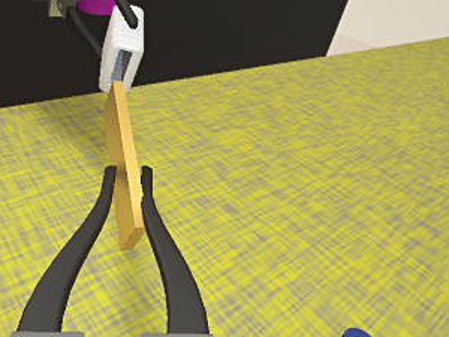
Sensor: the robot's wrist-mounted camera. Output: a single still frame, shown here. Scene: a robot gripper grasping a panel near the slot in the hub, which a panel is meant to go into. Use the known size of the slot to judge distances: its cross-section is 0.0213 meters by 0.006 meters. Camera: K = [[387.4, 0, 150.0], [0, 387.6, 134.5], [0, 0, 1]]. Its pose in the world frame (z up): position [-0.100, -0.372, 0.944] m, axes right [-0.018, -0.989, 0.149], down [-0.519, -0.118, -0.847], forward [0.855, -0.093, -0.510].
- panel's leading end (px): (112, 96)
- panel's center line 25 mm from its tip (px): (118, 139)
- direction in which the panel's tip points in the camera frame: [-0.17, -0.79, 0.59]
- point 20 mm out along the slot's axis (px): (118, 101)
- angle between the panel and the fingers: 26°
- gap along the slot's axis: 7.8 mm
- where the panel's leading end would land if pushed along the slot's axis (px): (113, 84)
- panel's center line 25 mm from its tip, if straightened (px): (109, 138)
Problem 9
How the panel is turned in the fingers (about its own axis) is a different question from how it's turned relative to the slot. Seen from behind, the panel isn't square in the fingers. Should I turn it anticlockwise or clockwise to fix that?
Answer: anticlockwise
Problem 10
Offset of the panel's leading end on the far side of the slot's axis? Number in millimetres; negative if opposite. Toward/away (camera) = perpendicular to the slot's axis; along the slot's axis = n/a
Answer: 9.4
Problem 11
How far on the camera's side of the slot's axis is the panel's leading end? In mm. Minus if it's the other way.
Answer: -9.4
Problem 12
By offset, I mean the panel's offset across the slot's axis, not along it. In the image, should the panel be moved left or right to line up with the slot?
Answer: Right
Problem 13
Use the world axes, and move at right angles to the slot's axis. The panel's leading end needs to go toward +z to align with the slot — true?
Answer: yes
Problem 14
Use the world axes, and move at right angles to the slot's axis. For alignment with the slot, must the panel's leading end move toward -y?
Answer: yes
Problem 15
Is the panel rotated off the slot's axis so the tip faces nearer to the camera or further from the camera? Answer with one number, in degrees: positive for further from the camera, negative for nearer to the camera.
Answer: -2
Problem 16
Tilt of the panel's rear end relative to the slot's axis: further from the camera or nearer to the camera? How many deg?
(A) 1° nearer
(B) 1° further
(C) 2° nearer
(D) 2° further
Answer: D
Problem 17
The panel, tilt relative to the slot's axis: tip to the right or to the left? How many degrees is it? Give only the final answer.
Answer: left, 9°
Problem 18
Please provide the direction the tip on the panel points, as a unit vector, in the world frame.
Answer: [0.91, 0.20, 0.35]
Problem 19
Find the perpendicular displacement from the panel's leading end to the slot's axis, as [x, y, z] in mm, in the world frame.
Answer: [-3.0, -2.5, 9.0]
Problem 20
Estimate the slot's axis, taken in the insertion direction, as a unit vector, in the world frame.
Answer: [0.94, 0.05, 0.33]
